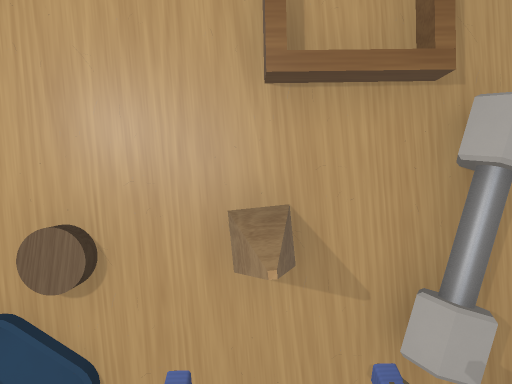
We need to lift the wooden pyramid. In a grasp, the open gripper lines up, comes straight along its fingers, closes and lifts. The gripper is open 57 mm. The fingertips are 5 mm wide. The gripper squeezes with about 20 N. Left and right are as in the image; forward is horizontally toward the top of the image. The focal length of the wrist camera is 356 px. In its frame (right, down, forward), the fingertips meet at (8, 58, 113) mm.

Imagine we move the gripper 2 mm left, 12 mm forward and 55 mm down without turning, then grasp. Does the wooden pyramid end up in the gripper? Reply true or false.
false
